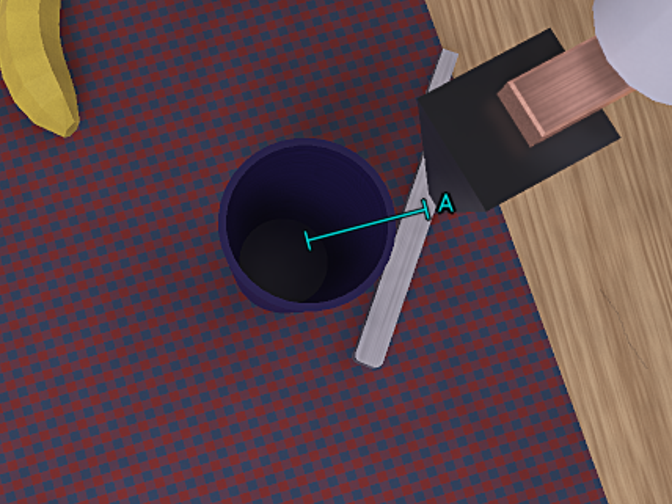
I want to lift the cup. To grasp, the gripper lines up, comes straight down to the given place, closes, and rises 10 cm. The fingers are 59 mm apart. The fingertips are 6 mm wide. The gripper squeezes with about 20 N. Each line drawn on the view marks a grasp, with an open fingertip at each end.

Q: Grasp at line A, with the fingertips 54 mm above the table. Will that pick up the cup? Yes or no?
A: Yes
